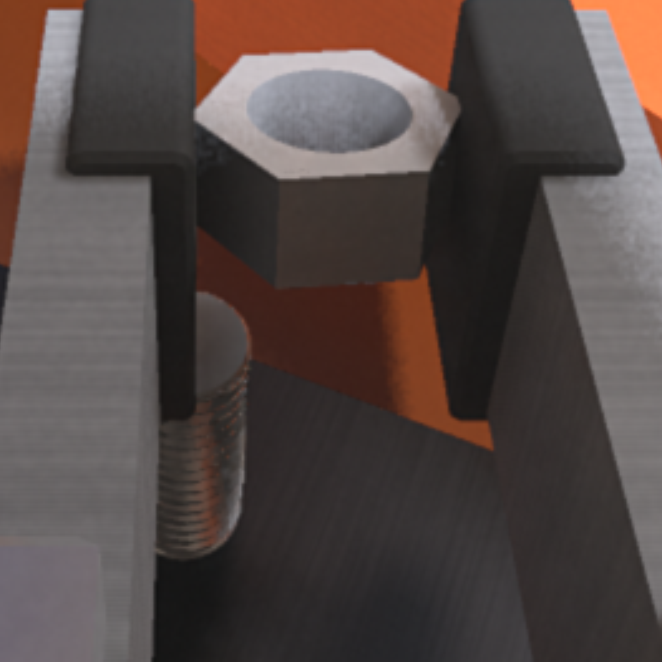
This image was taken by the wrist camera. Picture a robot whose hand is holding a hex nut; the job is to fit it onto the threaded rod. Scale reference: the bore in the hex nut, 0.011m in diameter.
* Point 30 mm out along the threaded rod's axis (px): (192, 42)
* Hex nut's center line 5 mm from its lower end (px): (326, 154)
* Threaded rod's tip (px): (186, 340)
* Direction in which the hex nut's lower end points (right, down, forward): [-0.01, 0.89, 0.45]
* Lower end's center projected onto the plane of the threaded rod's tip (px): (309, 325)
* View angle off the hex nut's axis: 56°
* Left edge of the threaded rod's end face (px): (122, 335)

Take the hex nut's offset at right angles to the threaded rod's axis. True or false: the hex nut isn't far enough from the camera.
False
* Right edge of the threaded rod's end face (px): (250, 345)
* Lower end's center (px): (323, 215)

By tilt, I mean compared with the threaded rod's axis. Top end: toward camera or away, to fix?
toward
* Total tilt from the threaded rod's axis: 15°
